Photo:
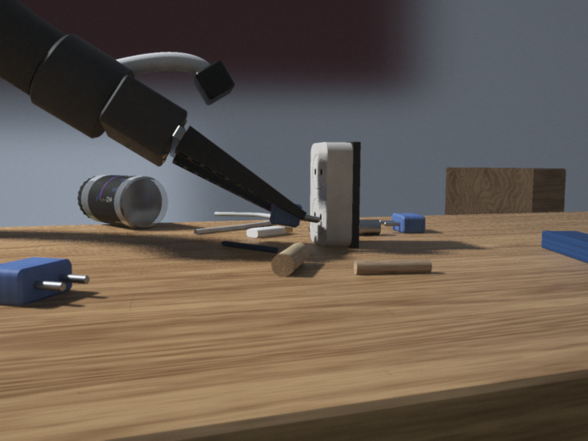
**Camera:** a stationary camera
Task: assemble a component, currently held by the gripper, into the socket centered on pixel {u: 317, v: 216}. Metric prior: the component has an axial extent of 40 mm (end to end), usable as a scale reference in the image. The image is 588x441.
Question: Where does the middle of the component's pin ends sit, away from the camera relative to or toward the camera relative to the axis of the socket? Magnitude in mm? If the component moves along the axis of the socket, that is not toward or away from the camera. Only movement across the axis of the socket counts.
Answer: Unclear from this view: probably between 29 mm toward and 15 mm toward. I'd look again from closer, or from another side.

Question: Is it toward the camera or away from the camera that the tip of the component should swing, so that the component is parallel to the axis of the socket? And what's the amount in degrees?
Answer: Away, 12 degrees

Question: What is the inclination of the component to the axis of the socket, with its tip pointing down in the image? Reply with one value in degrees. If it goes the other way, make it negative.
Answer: 10

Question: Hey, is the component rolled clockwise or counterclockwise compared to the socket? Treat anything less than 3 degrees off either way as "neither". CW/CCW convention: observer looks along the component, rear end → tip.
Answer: Counterclockwise

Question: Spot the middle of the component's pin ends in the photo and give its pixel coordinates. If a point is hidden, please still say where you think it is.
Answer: (319, 220)

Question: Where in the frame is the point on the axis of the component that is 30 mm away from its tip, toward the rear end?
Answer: (282, 214)

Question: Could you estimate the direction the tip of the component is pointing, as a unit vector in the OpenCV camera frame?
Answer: [0.99, 0.17, 0.03]

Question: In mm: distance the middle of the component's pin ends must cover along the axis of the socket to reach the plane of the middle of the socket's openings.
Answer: 4 mm

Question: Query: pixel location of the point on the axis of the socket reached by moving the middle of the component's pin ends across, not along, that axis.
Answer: (313, 216)

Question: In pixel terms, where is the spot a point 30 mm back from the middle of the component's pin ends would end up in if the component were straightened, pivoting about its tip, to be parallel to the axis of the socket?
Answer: (283, 220)

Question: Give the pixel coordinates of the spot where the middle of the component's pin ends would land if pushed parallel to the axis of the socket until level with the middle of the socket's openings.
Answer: (324, 220)
